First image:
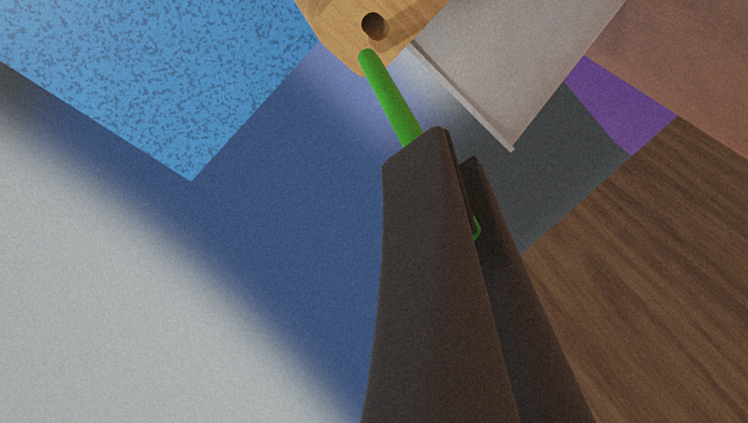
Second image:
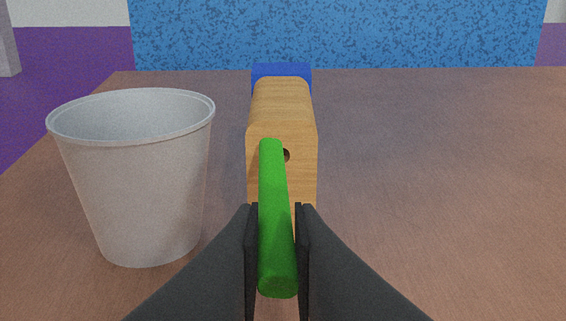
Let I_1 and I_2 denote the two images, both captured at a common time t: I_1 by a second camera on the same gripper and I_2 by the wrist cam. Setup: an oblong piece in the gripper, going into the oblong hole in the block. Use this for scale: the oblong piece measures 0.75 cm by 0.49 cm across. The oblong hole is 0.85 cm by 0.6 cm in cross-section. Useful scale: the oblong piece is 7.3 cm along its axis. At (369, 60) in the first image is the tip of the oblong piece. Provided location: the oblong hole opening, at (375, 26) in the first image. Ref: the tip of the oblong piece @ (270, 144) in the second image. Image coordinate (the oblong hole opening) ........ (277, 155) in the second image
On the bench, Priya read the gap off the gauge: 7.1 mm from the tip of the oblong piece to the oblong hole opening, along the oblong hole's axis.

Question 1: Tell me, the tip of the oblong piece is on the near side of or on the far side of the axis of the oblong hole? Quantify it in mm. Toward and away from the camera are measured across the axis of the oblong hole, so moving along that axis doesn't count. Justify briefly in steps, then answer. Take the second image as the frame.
The second image: tip at (270, 144), oblong hole at (277, 155)
The first image: tip at (369, 60), oblong hole at (375, 26)
Let g be the gap along the axis, d the offset away from the second image's camera, and s the offset to the right in the second image
s ≈ -2.3 mm
In the second image it looks -3.4 mm out along the axis: 0.41 g + 0.91 d + 0.02 s = -3.4
In the first image it looks -6.8 mm across the axis (right is positive): 1.0 d - 0.03 s = -6.8
Solving: g = 7.1 mm, d = -6.9 mm
=> 6.9 mm to the near side
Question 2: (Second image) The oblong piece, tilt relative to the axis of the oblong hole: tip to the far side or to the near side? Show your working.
Tip at (270, 144)
50 mm back along its center line: (274, 222)
If it were straight, that would be at (266, 233)
The difference has a component of 11.5 px to the near side
At about 3.89 px/mm, that's 11.5 / 3.89 = 3.0 mm
Its rear end leans asin(3.0 / 50) = 3° that way, so its tip points to the far side
=> Far side
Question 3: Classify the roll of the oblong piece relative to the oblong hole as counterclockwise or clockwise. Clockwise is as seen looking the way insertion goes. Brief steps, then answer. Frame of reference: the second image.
Across its tip, its midline runs from (259, 143) to (282, 146)
Matched to the oblong hole, that would run from (258, 145) to (282, 144)
So it's rolled about 8° clockwise
=> Clockwise
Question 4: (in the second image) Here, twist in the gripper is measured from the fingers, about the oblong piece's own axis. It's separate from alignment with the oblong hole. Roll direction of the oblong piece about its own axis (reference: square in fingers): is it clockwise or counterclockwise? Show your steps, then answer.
Across its tip, its midline runs from (259, 143) to (282, 146)
Square in the fingers, that would run from (258, 145) to (282, 144)
So it's rolled about 8° clockwise
=> Clockwise
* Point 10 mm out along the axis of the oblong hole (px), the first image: (386, 39)
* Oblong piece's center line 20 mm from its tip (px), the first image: (388, 93)
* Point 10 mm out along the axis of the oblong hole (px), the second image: (277, 168)
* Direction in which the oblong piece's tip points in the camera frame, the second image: [-0.04, -0.37, 0.93]
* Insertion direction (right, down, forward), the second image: [0.00, -0.42, 0.91]
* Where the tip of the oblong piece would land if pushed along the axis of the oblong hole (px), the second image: (271, 136)
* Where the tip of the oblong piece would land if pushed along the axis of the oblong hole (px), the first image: (362, 51)
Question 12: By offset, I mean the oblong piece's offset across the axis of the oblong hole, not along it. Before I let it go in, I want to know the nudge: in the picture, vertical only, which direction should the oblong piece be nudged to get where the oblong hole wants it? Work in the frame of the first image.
Up
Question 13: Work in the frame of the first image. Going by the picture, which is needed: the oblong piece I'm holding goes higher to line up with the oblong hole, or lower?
higher
